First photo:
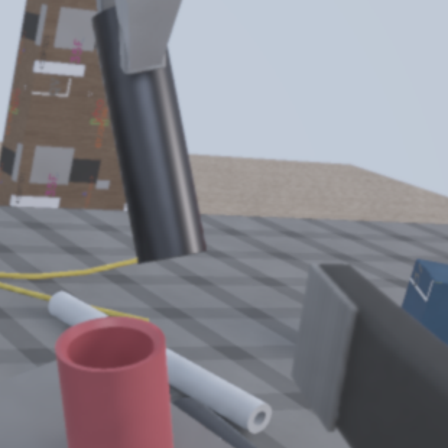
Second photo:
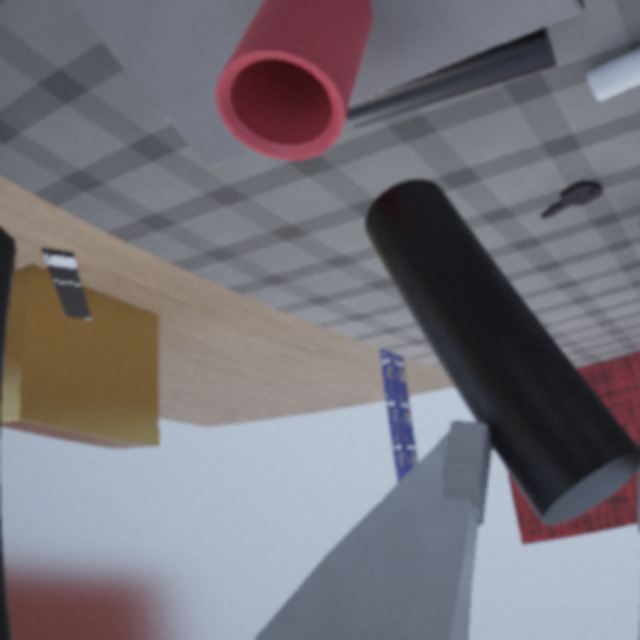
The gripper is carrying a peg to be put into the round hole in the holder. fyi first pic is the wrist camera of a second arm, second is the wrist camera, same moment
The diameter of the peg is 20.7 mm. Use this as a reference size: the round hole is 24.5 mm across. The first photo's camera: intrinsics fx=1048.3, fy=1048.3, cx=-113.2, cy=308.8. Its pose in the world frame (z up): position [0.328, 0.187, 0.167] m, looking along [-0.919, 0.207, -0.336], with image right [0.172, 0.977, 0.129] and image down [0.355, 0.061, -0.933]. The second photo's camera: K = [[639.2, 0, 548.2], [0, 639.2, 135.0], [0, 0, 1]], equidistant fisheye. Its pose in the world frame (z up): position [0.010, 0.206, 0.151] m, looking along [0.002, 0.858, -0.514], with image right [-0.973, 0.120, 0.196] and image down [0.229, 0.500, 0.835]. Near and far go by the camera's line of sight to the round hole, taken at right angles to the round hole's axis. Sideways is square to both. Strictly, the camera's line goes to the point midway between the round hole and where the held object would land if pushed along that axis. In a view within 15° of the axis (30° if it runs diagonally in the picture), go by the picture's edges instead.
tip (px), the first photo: (172, 257)
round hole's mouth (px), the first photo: (109, 342)
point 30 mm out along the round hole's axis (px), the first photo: (99, 247)
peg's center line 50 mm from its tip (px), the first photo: (141, 95)
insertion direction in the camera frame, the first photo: [0.18, 0.87, 0.45]
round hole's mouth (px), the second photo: (278, 108)
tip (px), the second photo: (406, 215)
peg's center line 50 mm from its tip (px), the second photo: (515, 380)
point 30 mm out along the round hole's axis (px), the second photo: (242, 205)
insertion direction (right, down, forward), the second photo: [-0.08, -0.64, 0.76]
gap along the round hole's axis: 9.8 mm
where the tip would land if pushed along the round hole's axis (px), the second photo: (409, 185)
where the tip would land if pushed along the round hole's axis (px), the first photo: (174, 286)
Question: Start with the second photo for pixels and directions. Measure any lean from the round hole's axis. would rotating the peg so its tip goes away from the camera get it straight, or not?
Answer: no
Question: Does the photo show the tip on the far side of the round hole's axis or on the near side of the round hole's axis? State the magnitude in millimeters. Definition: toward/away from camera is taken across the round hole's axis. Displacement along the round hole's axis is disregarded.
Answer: far side, 13.1 mm
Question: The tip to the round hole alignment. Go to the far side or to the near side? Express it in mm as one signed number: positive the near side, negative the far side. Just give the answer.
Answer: 13.1
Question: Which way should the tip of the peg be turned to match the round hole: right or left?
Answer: Right
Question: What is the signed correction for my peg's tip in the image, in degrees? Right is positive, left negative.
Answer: 25°
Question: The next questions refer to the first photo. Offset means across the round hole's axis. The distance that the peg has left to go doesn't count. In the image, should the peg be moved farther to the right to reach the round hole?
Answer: No
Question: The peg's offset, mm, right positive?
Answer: 19.8 mm
